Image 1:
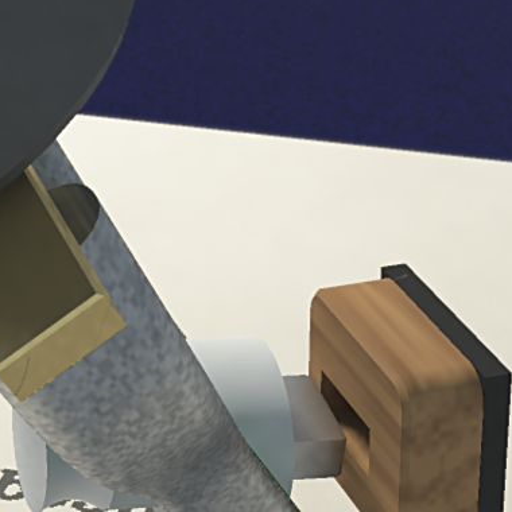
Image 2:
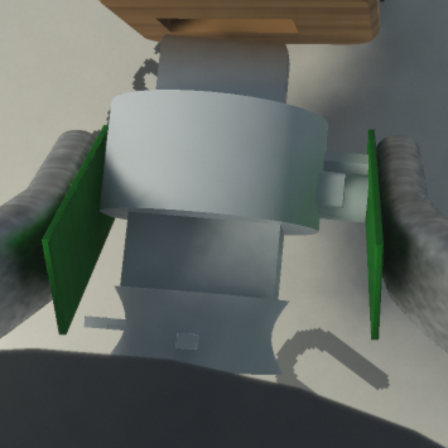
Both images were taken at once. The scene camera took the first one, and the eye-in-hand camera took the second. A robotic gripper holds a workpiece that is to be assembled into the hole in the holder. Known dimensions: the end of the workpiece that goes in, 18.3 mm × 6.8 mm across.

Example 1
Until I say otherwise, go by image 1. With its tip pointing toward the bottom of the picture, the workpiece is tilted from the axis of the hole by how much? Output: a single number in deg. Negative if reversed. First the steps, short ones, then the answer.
Tip at (326, 424)
30 mm back along its center line: (137, 434)
If it were straight, that would be at (139, 456)
The difference has a component of 21.7 px toward the top of the picture
At about 6.68 px/mm, that's 21.7 / 6.68 = 3.2 mm
Its rear end leans asin(3.2 / 30) = 6° that way, so its tip points toward the bottom of the picture
So: 6
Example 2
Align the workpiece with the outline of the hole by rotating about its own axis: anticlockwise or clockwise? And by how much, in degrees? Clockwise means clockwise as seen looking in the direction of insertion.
4 degrees anticlockwise
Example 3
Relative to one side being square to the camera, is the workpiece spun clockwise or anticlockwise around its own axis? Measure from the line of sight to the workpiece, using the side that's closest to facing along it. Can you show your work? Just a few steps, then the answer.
Across its tip, its midline runs from (323, 442) to (328, 407)
Square to the camera, that would run from (327, 446) to (324, 403)
So it's rolled about 34° clockwise
So: clockwise
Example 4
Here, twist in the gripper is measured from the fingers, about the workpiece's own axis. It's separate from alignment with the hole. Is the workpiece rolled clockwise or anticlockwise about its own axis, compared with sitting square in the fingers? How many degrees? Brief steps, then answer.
Across its tip, its midline runs from (323, 442) to (328, 407)
Square in the fingers, that would run from (323, 442) to (328, 407)
So it's rolled about 0°
So: 0 degrees
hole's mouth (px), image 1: (344, 421)
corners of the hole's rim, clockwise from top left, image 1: (321, 369), (370, 429), (368, 476), (320, 414)
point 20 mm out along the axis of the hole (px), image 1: (221, 442)
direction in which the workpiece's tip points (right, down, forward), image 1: [0.97, -0.03, 0.24]
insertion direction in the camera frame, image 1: [0.96, -0.13, 0.25]
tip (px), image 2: (227, 46)
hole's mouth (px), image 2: (229, 25)
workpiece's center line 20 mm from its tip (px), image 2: (214, 179)
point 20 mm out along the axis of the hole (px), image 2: (225, 160)
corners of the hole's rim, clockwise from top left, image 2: (155, 18), (292, 19), (298, 32), (170, 32)
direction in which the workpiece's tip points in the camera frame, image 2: [0.08, -0.99, 0.12]
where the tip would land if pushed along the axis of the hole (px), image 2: (228, 25)
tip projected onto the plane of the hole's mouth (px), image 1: (344, 421)
